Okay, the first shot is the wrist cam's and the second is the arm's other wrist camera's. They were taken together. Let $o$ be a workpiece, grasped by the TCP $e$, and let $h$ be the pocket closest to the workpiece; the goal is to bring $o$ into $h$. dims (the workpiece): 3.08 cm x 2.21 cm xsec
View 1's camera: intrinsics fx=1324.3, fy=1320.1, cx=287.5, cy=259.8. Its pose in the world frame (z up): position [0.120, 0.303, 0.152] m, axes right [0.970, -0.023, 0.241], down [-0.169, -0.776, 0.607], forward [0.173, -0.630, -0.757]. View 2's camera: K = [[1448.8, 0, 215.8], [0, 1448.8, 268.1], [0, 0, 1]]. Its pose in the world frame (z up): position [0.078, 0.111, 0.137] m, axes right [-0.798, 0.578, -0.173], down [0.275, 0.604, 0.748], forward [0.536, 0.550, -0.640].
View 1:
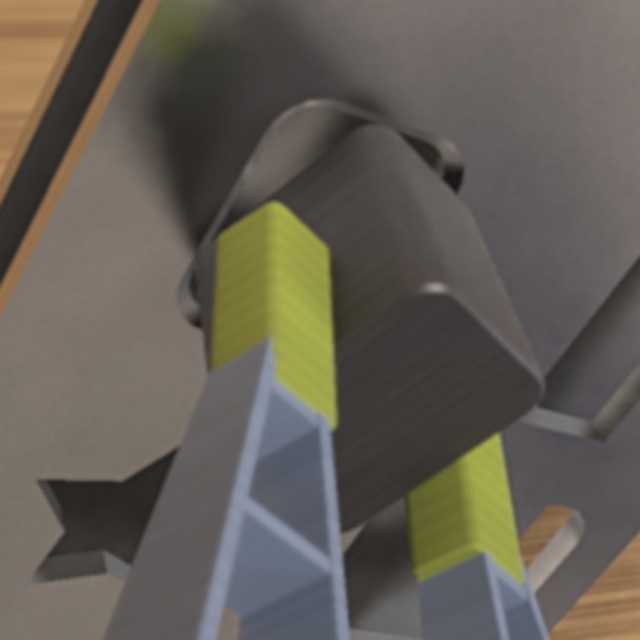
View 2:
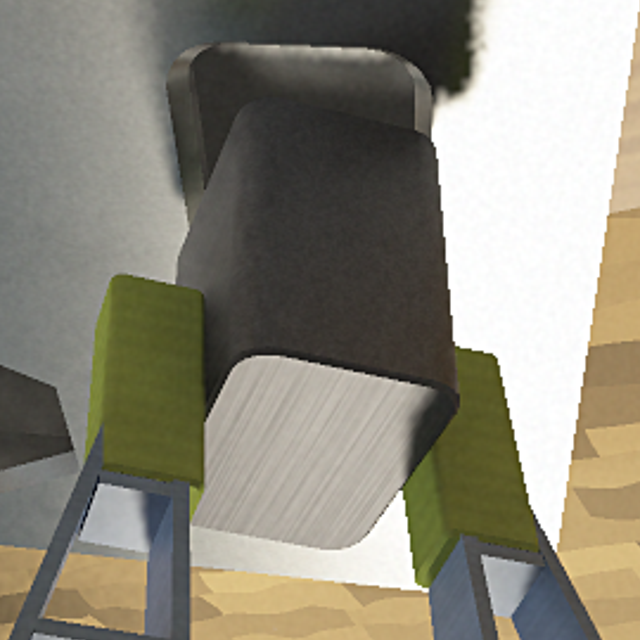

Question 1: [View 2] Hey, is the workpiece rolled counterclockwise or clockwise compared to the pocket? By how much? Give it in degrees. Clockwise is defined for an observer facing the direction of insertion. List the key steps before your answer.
Across its leading end, its midline runs from (210, 187) to (390, 229)
Matched to the pocket, that would run from (207, 212) to (397, 204)
So it's rolled about 22° clockwise
Answer: Clockwise, 22°

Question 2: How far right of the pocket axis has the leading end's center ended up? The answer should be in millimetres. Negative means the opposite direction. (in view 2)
+0.6

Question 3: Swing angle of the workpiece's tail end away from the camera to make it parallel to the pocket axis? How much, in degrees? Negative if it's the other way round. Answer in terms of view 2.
+1

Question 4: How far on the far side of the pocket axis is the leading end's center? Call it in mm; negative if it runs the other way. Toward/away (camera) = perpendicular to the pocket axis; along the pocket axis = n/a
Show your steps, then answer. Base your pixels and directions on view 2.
View 2: leading end at (301, 208), pocket at (302, 173)
View 1: leading end at (333, 242), pocket at (319, 237)
Let g be the gap along the axis, d the offset away from view 2's camera, and s the offset to the right in view 2
s ≈ 0.6 mm
In view 2 it looks 3.9 mm out along the axis: 0.72 g + 0.7 d = 3.9
In view 1 it looks 1.3 mm out along the axis: 0.65 g - 0.4 d - 0.65 s = 1.3
Solving: g = 3.7 mm, d = 1.8 mm
Answer: +1.8

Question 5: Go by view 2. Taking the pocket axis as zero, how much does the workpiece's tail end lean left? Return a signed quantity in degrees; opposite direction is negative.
-8

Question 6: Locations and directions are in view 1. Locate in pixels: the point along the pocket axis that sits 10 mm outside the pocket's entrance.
(341, 286)

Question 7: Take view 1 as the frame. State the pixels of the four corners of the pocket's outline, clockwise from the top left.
(300, 103), (464, 161), (336, 352), (178, 311)

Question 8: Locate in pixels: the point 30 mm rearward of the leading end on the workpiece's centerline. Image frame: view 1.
(376, 400)

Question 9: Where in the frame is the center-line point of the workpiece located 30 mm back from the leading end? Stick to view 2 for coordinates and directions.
(301, 432)

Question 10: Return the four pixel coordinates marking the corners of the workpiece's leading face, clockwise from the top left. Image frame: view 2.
(250, 90), (442, 137), (344, 309), (174, 272)

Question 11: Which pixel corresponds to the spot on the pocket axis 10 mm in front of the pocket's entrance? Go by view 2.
(290, 239)

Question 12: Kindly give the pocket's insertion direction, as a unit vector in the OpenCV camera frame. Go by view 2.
[0.17, -0.75, 0.64]

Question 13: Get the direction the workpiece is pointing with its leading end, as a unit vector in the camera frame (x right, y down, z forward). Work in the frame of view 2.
[0.04, -0.75, 0.66]

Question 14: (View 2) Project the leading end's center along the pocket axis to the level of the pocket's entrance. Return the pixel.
(305, 185)

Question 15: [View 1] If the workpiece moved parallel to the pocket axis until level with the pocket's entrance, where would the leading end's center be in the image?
(325, 225)
